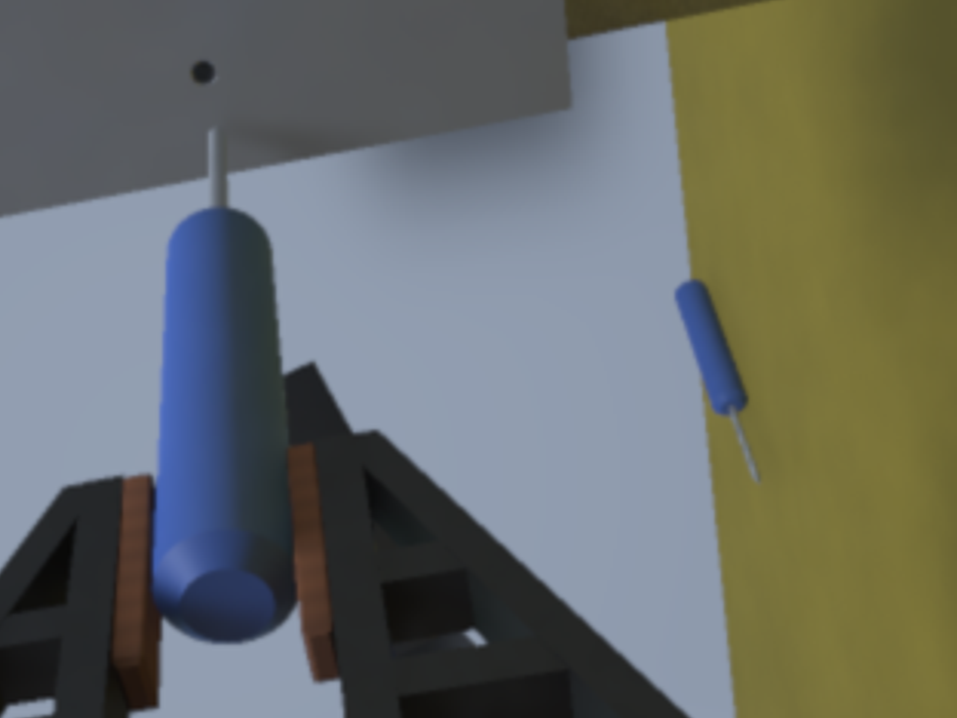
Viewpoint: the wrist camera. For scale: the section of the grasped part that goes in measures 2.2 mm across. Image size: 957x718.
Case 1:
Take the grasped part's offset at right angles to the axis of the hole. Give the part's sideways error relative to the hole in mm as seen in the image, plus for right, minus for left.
+2.1 mm

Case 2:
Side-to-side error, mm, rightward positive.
2.1 mm

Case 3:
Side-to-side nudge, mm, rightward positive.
-2.1 mm

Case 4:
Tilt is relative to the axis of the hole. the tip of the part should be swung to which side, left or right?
right

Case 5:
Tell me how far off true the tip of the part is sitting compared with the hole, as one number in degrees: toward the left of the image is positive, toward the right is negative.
2°

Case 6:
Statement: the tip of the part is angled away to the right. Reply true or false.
false

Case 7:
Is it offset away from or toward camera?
Away
